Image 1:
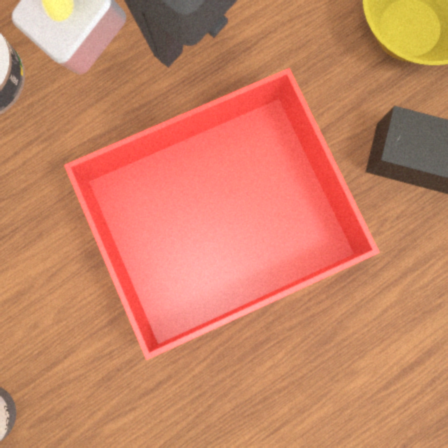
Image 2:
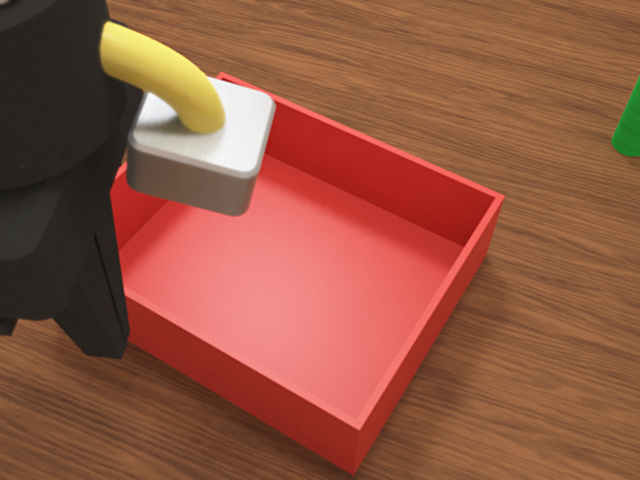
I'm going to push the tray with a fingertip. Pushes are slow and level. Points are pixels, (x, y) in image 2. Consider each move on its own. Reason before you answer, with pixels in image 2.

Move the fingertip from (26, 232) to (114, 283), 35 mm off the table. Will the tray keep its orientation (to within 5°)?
Center of mass: (280, 260)
Looking along the push, its line passes 73 mm right of the center of mass.
Pushing on the right turns it counterclockwise.
Answer: No.

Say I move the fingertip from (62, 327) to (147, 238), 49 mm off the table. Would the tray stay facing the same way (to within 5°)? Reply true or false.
Center of mass: (280, 260)
Looking along the push, its line passes 61 mm left of the center of mass.
Pushing on the left turns it clockwise.
Answer: false

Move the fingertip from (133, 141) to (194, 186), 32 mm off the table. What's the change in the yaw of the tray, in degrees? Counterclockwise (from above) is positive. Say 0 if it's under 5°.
Center of mass: (280, 260)
Looking along the push, its line passes 1 mm right of the center of mass.
That leaves almost no lever to turn it.
Answer: 0

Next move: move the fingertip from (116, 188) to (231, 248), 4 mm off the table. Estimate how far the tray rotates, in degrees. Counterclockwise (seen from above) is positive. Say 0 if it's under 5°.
Center of mass: (280, 260)
The line of the push goes through the center of mass.
That leaves almost no lever to turn it.
Answer: 0

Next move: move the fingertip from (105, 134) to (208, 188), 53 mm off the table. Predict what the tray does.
Center of mass: (280, 260)
Looking along the push, its line passes 1 mm left of the center of mass.
That leaves almost no lever to turn it.
Answer: It slides along with almost no turn.

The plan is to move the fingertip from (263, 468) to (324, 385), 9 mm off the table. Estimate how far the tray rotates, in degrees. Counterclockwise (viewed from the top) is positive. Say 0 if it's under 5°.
Center of mass: (280, 260)
Looking along the push, its line passes 67 mm right of the center of mass.
Pushing on the right turns it counterclockwise.
Answer: 15

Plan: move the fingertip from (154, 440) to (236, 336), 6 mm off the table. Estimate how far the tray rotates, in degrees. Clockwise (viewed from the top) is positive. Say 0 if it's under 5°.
Center of mass: (280, 260)
Looking along the push, its line passes 2 mm right of the center of mass.
That leaves almost no lever to turn it.
Answer: 0
